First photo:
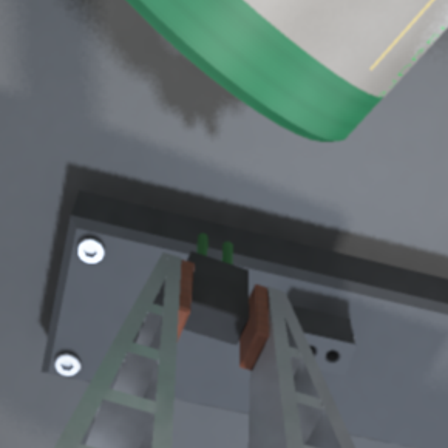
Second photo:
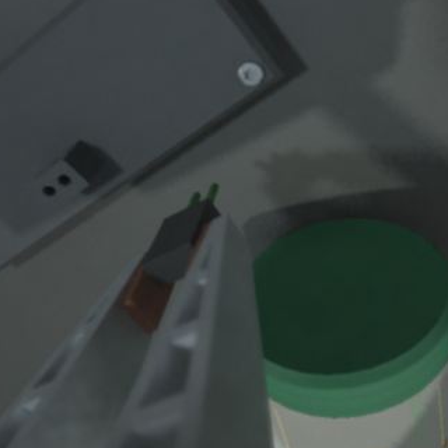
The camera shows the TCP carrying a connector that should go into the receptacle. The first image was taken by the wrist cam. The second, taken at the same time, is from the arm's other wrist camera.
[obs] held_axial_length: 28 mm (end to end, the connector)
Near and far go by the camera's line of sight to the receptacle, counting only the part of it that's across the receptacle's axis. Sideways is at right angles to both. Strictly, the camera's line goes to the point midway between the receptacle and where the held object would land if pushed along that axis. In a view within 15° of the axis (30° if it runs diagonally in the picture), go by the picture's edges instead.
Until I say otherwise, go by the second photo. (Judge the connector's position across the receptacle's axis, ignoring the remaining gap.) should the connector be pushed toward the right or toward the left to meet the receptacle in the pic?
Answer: toward the left
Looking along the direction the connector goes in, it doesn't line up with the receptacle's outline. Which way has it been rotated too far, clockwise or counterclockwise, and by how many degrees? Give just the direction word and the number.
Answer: clockwise 6.2
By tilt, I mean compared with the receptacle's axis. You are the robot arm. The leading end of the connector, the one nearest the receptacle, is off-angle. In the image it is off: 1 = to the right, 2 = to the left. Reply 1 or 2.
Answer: 1
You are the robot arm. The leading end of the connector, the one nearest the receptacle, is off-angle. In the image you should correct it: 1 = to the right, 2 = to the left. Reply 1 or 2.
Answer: 2
